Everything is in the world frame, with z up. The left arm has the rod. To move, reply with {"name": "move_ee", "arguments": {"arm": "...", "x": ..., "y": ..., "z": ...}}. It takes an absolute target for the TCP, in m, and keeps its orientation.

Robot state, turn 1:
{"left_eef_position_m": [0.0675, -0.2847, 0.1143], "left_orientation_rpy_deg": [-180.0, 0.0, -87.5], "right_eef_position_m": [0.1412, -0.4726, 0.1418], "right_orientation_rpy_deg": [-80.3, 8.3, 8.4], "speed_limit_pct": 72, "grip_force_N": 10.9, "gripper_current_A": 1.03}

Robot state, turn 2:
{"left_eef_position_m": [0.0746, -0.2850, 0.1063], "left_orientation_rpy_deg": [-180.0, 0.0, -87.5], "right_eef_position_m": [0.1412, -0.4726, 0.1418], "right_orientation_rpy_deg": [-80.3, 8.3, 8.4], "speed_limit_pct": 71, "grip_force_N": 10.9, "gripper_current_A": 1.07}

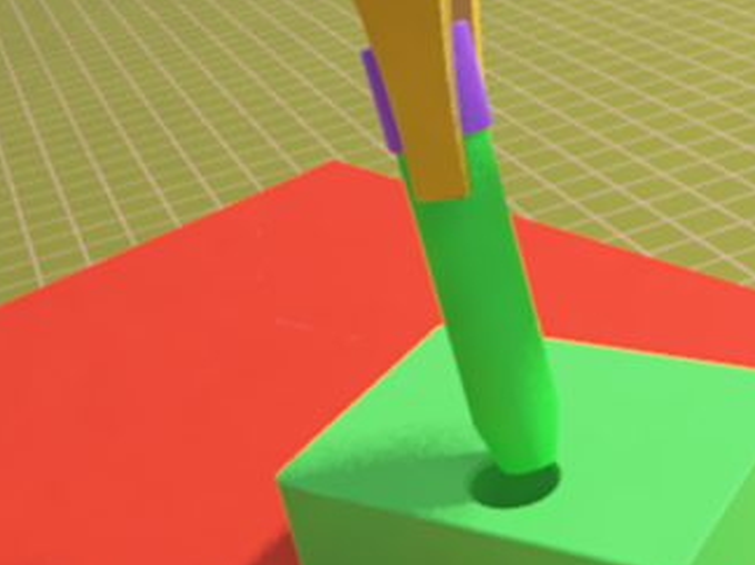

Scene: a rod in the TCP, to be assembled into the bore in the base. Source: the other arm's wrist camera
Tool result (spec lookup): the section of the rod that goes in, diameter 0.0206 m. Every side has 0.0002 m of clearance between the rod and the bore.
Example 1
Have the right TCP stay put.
{"name": "move_ee", "arguments": {"arm": "right", "x": 0.1412, "y": -0.4726, "z": 0.1418}}

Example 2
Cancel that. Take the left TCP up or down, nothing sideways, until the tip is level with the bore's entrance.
{"name": "move_ee", "arguments": {"arm": "left", "x": 0.0746, "y": -0.2850, "z": 0.1043}}

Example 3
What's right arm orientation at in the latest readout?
[-80.3, 8.3, 8.4]
